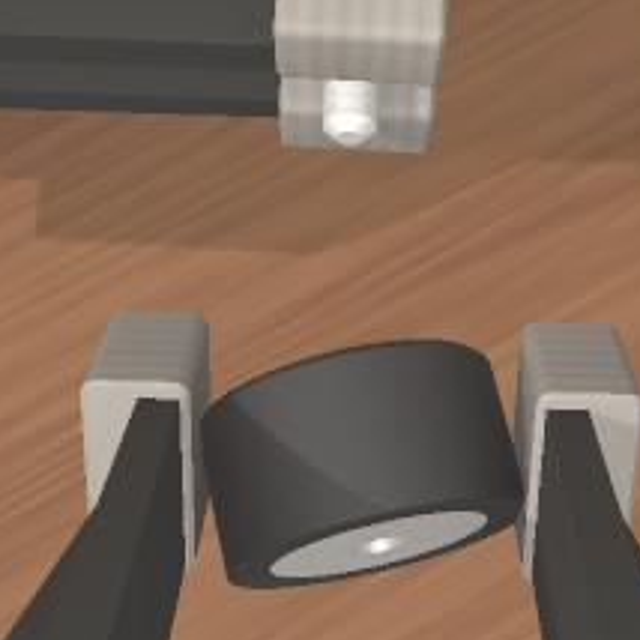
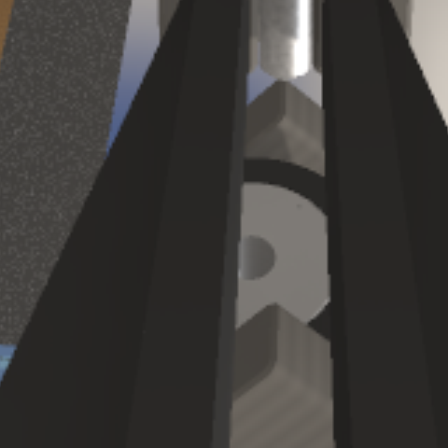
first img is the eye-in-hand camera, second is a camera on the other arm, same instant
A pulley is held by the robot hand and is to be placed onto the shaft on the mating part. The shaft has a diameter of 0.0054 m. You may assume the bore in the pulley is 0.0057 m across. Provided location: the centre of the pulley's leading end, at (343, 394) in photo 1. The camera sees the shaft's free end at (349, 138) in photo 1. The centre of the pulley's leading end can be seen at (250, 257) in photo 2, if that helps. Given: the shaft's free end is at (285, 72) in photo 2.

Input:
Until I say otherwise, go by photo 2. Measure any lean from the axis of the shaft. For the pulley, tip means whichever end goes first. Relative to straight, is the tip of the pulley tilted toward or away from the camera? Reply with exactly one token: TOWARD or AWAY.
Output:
TOWARD
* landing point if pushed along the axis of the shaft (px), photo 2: (249, 71)
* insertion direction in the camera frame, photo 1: [0.02, -0.95, 0.31]
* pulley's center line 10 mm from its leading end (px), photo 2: (251, 305)
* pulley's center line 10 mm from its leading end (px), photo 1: (366, 493)
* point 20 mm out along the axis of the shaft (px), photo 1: (343, 328)
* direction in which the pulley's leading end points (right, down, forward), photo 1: [-0.23, -0.93, 0.30]
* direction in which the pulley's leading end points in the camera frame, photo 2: [0.02, -0.75, -0.67]
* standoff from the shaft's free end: 25 mm
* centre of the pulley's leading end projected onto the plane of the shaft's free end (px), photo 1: (350, 155)
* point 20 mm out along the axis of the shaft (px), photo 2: (283, 221)
